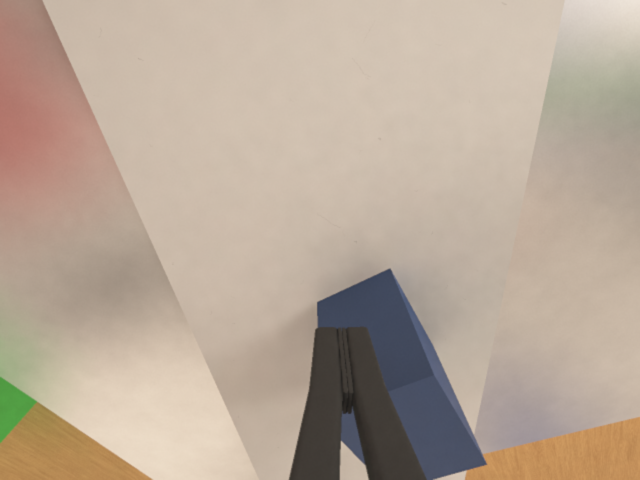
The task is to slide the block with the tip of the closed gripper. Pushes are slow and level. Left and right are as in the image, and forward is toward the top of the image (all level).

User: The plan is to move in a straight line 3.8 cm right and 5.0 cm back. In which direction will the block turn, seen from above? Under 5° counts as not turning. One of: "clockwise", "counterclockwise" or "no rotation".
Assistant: clockwise
